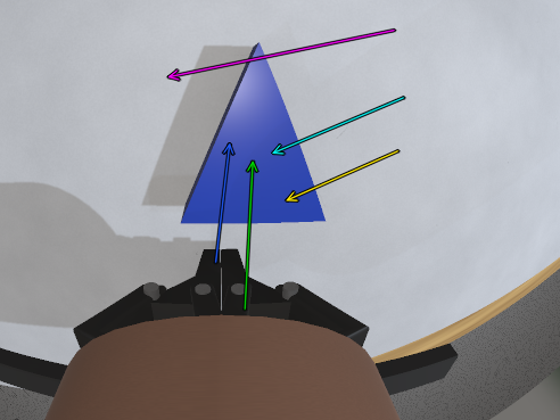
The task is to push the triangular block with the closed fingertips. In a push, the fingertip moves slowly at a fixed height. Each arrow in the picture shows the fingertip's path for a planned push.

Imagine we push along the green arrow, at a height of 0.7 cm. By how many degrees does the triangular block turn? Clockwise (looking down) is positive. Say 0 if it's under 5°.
0
